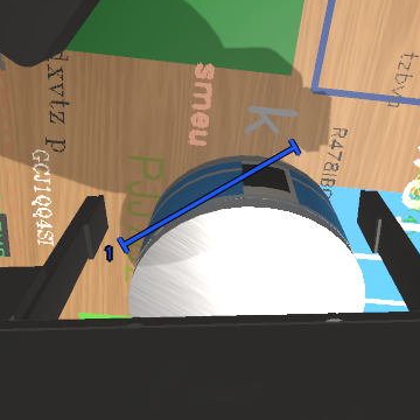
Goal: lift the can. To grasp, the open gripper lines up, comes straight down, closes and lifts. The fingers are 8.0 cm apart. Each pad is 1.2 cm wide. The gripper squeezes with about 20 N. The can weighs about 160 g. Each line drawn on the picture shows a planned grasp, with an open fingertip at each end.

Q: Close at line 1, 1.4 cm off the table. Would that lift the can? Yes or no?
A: No
